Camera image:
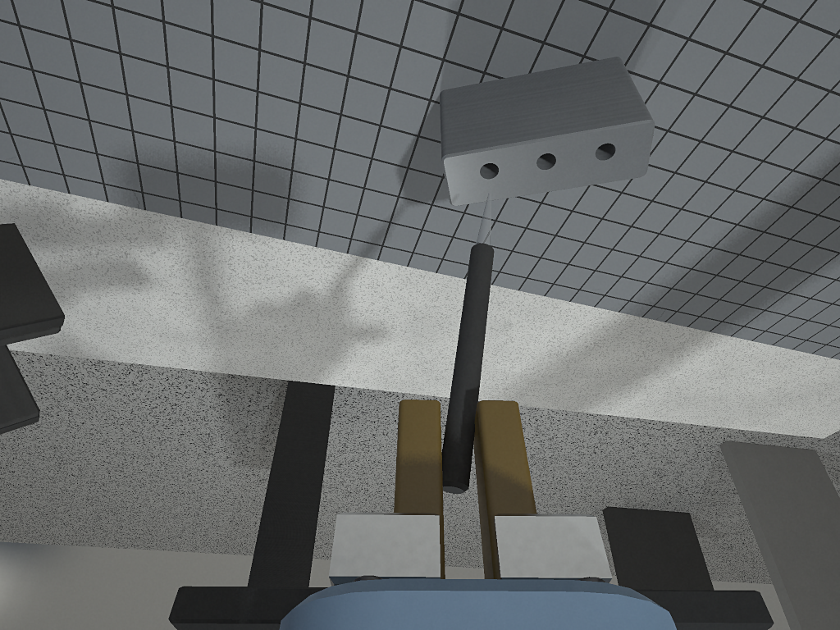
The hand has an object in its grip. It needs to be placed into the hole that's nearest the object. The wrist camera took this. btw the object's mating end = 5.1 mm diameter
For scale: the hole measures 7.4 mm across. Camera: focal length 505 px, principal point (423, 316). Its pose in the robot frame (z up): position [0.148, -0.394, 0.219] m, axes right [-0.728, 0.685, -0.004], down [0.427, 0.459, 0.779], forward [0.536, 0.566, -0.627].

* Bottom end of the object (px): (489, 194)
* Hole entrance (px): (489, 171)
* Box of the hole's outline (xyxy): [479, 163, 498, 179]
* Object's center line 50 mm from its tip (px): (475, 307)
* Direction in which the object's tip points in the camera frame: [0.16, -0.81, 0.56]
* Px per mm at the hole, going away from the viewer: 2.1
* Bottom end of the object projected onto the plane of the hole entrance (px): (485, 157)
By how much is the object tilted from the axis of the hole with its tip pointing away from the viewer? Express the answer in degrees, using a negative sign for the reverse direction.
-2
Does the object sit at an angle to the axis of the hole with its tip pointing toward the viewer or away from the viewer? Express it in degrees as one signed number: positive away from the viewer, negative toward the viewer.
-2
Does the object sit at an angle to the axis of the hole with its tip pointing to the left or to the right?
Right
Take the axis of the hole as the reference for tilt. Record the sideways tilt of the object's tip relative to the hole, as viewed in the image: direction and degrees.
Right, 9°
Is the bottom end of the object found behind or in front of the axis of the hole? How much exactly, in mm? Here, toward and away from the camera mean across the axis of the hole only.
In front, 7 mm
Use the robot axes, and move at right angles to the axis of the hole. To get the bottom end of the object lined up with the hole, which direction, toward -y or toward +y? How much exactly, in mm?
+y, 6 mm
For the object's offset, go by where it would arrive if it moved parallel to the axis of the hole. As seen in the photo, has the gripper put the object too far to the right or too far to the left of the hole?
It has put it too far to the left.
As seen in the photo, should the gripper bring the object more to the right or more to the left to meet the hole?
It should bring it more to the right.
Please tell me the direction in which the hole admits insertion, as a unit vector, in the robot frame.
[0.00, 0.00, -1.00]
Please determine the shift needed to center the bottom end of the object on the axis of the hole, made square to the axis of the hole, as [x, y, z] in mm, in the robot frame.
[2.7, 6.2, 0.0]
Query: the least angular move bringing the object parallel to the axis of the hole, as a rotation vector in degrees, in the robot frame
[-3, -9, 0]
